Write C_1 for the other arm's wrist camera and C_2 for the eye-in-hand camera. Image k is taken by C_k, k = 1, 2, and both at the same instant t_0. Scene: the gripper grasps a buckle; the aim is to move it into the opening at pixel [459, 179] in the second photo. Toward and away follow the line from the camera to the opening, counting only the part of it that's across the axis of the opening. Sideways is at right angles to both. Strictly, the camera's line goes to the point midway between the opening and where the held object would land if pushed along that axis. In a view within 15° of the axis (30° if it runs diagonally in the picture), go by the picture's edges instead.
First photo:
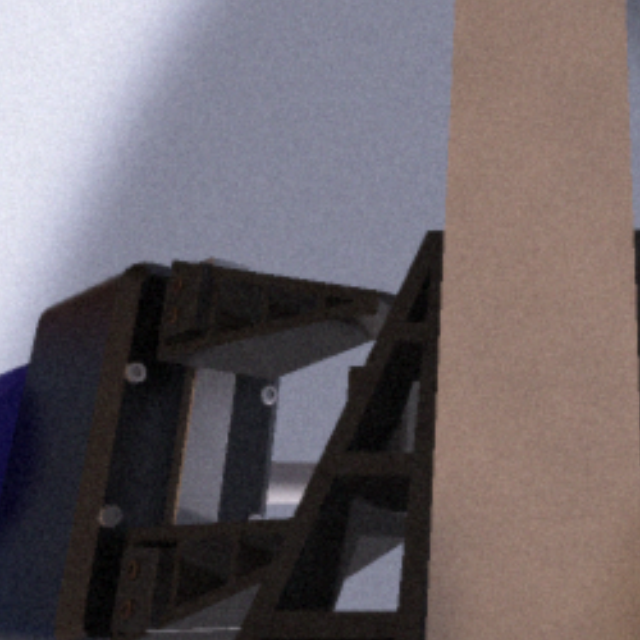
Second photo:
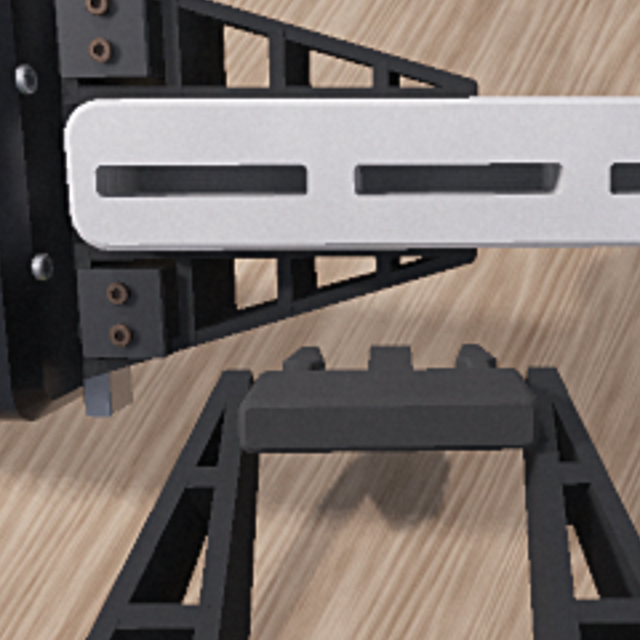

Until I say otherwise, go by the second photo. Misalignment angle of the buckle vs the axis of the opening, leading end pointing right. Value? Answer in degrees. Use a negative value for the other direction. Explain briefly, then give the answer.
Leading end at (390, 357)
30 mm back along its center line: (390, 398)
If it were straight, that would be at (387, 400)
The difference has a component of 2.6 px right
At about 6.89 px/mm, that's 2.6 / 6.89 = 0.4 mm
Its back end leans asin(0.4 / 30) = 1° that way, so its leading end points left
Answer: -1
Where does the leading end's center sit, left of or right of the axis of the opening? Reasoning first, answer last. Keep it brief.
Leading end at (390, 357), opening at (459, 179)
Gap along the axis ≈ 3.1 mm
Pushed straight in, it lands at (390, 353)
Its miss has a component of 68.2 px left
Scale that way ≈ 5.66 px/mm
Offset = 68.2 / 5.66 = 12.0 mm
Answer: left
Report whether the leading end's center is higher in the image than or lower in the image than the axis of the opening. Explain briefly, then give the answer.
Leading end at (390, 357), opening at (459, 179)
Gap along the axis ≈ 3.1 mm
Pushed straight in, it lands at (390, 353)
Its miss has a component of 174.0 px down in the image
Scale that way ≈ 5.64 px/mm
Offset = 174.0 / 5.64 = 30.9 mm
Answer: lower
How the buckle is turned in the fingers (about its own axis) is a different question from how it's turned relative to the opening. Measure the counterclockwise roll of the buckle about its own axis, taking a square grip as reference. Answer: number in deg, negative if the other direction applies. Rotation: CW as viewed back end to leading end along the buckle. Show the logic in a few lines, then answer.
Across its leading end, its midline runs from (300, 358) to (480, 356)
Square in the fingers, that would run from (300, 358) to (480, 356)
So it's rolled about 0°
Answer: 0
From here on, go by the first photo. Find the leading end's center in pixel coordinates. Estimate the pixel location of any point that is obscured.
(359, 385)
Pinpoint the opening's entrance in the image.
(539, 311)
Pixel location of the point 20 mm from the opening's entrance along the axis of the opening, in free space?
(542, 339)
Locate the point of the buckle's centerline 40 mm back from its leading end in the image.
(401, 421)
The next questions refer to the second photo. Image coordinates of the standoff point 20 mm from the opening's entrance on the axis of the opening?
(466, 182)
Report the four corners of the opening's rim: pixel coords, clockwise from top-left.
(353, 164), (564, 162), (563, 194), (354, 196)
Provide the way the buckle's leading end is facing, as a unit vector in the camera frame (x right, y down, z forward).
[-0.04, -0.19, 0.98]
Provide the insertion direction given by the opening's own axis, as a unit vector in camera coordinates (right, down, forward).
[-0.02, -0.20, 0.98]
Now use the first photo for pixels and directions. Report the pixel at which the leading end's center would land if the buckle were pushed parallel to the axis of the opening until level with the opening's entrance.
(356, 382)
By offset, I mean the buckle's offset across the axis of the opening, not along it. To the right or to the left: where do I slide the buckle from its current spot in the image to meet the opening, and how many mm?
To the right, 32.9 mm
